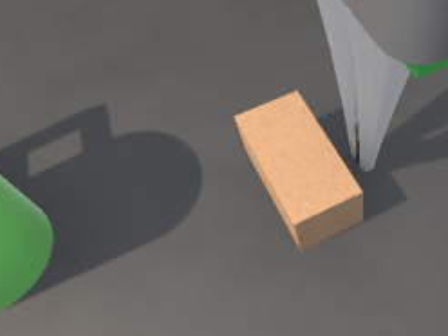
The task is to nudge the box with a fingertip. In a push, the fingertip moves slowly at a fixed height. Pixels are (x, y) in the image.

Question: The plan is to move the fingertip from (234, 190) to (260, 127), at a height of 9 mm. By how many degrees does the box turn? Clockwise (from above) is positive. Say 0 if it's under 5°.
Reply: 19

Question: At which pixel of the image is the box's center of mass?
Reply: (298, 169)

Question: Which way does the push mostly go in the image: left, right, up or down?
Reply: up
